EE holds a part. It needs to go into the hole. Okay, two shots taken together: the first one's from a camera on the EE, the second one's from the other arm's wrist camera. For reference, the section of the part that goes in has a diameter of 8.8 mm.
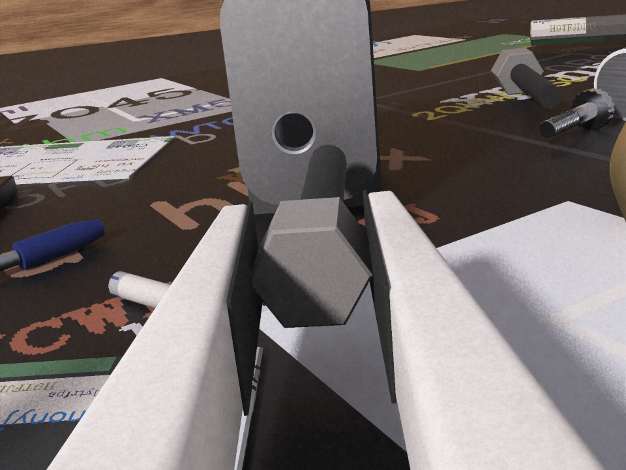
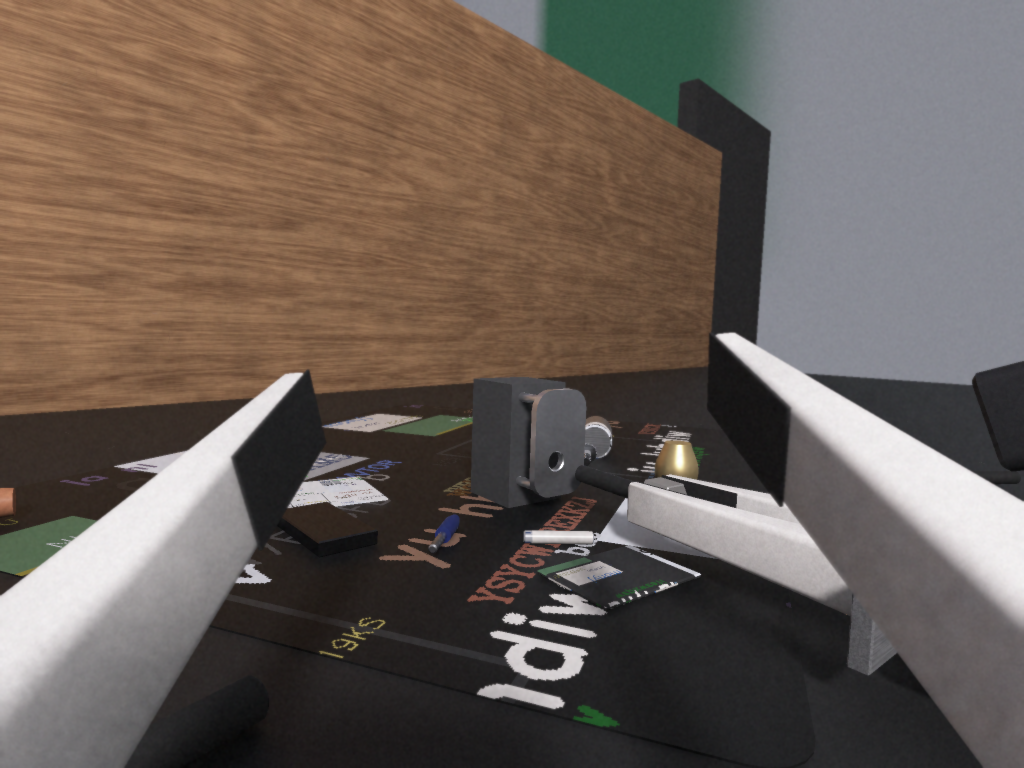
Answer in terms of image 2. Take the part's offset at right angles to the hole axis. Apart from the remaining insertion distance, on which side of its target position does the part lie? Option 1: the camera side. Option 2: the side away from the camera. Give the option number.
2

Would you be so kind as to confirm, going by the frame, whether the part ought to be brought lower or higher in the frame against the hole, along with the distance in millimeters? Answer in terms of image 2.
Higher, 2.3 mm

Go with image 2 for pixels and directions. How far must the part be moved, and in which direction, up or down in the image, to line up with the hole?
2.3 mm up

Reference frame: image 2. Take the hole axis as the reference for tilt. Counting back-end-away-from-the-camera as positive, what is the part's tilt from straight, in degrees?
-2 degrees

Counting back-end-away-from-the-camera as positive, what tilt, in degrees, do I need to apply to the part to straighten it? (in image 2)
2 degrees

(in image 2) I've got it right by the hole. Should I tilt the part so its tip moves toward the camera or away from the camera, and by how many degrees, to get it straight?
Tip toward the camera, 2°
